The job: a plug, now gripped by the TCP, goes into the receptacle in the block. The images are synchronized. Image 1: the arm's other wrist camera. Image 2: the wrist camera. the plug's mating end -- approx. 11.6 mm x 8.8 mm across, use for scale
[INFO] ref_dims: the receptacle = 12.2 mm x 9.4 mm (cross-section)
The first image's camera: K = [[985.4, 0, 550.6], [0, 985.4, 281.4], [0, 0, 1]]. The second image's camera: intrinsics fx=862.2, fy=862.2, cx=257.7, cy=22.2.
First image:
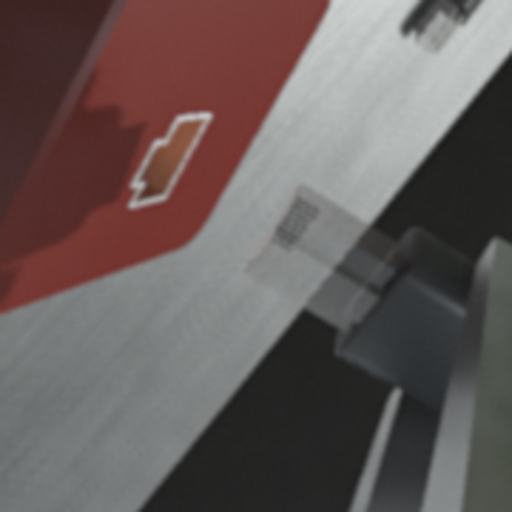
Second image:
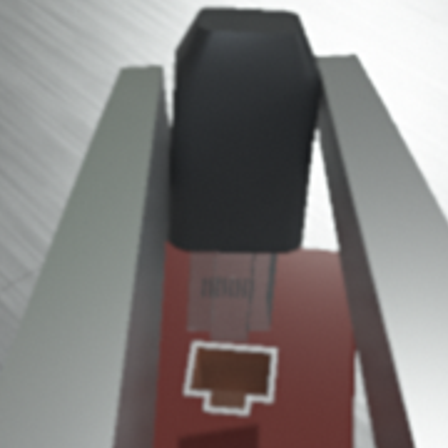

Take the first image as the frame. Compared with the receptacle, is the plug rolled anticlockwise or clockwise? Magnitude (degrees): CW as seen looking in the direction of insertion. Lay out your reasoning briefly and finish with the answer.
Across its tip, its midline runs from [249, 259] to [296, 194]
Matched to the receptacle, that would run from [247, 262] to [297, 191]
So it's rolled about 9° anticlockwise
Final answer: Anticlockwise, 9 degrees

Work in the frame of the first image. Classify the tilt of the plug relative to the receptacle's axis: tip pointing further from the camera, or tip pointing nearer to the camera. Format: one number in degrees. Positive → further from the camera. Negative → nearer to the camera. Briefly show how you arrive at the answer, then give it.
If it were straight, the plug would be seen about 76° from end-on
It's seen about 96° from end-on
Its rear end leans 96 - 76 = 20° further from the camera, so its tip points nearer to the camera
Final answer: -20
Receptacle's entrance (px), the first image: [170, 159]
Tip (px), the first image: [272, 227]
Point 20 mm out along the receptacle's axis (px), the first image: [302, 252]
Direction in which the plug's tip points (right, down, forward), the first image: [-0.78, -0.51, -0.36]
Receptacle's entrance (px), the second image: [231, 371]
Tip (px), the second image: [227, 315]
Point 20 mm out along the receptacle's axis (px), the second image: [224, 304]
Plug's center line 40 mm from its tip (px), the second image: [247, 63]
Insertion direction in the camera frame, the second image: [0.03, 0.74, 0.68]
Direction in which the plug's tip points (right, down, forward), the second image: [-0.07, 0.92, 0.38]
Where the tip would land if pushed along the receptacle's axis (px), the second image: [232, 364]
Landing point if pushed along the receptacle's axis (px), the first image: [175, 159]
